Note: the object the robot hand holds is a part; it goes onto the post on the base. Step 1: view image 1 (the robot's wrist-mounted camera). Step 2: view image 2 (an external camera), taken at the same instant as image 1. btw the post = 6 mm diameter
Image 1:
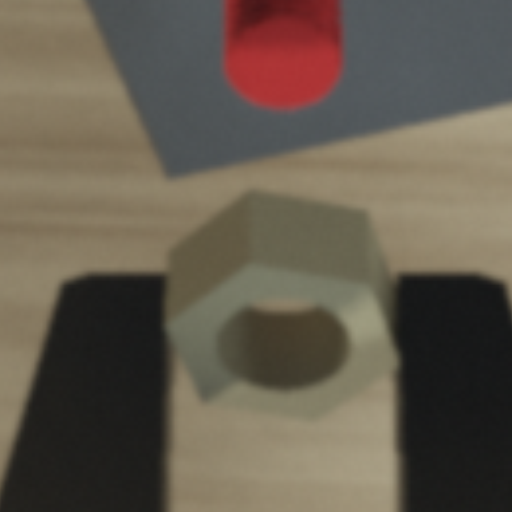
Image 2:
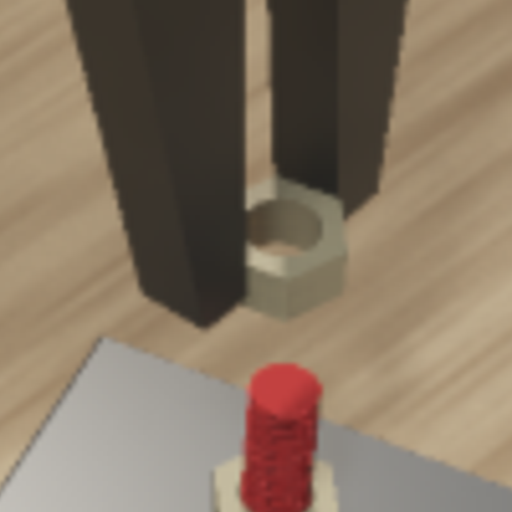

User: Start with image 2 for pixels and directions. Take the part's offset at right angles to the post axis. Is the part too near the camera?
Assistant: No
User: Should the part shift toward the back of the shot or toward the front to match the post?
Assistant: Toward the front
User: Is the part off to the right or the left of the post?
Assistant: It's off to the left.
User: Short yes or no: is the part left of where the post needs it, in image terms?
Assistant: Yes
